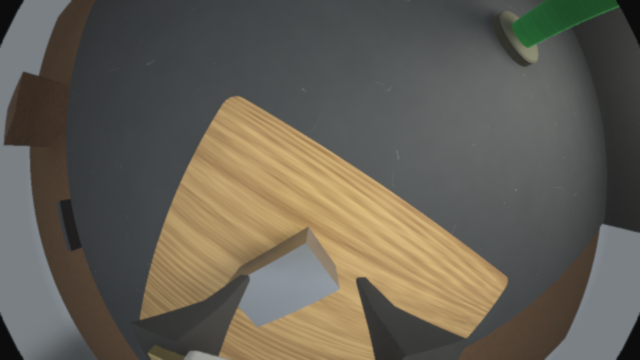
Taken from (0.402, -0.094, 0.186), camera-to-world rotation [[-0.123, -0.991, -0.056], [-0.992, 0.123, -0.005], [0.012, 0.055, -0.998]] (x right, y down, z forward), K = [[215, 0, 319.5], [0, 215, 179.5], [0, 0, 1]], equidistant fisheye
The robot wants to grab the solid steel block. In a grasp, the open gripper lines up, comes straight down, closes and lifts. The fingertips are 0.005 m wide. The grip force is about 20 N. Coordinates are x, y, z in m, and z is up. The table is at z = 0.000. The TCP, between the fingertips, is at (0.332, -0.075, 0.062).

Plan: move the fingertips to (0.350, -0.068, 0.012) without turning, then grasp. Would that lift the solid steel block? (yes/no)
no

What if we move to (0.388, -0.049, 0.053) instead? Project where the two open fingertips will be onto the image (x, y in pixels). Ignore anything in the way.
(205, 198) and (305, 199)

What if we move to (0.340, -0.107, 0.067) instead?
(293, 267) and (404, 263)

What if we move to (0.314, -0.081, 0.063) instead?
(263, 300) and (366, 300)

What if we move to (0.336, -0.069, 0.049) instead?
(246, 264) and (344, 267)

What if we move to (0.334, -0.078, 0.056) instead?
(255, 271) and (358, 272)
